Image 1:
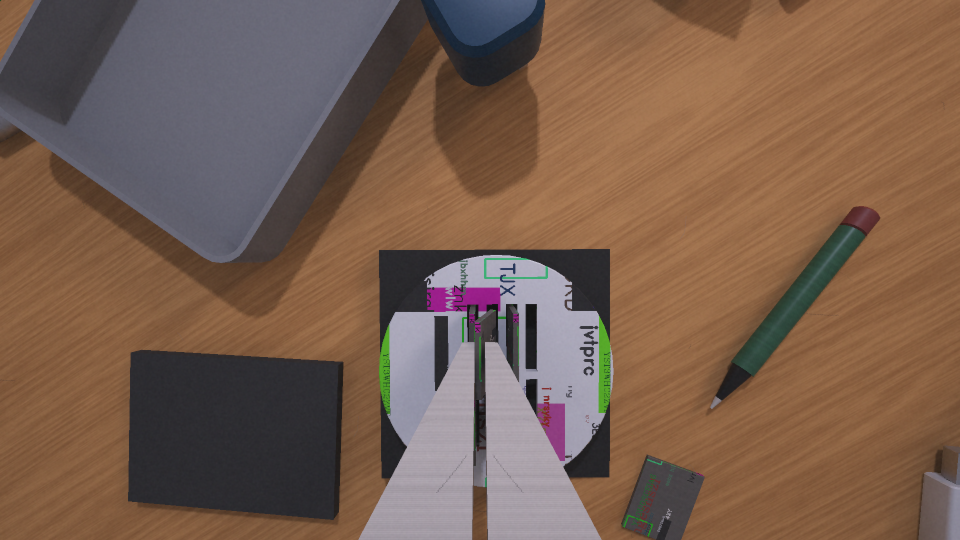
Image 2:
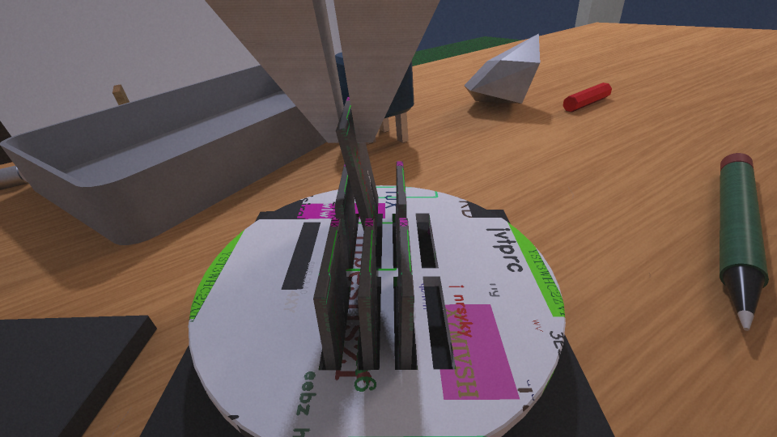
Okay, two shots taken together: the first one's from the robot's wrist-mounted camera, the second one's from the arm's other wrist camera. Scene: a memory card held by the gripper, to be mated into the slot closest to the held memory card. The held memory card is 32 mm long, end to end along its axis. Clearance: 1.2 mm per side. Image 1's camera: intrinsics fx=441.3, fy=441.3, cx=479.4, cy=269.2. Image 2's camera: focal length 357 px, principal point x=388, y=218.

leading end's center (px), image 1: x=493, y=341
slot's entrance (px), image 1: x=492, y=337
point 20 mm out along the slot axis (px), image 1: x=494, y=348
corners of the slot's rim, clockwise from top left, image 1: x=486, y=304, x=498, y=304, x=498, y=371, x=486, y=371
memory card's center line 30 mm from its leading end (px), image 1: x=478, y=359
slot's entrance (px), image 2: x=374, y=238
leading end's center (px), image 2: x=374, y=220
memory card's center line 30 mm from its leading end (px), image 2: x=348, y=119
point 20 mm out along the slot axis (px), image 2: x=372, y=178
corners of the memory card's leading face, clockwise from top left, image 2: x=372, y=199, x=378, y=198, x=376, y=246, x=368, y=247
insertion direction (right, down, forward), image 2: [0.01, 0.83, 0.56]
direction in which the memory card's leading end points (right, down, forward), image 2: [0.18, 0.81, 0.55]
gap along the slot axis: 6.5 mm
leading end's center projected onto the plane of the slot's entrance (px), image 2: x=374, y=238
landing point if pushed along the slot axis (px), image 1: x=492, y=338

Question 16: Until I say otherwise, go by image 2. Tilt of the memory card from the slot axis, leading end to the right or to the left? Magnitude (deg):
right, 10°

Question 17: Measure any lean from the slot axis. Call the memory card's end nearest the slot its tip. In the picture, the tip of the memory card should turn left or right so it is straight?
left

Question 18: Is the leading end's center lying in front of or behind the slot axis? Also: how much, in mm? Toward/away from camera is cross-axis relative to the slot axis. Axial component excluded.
in front, 0.2 mm

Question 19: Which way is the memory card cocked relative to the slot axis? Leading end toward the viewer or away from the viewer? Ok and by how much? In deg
toward, 1°

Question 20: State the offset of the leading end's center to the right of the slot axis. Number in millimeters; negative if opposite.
0.0
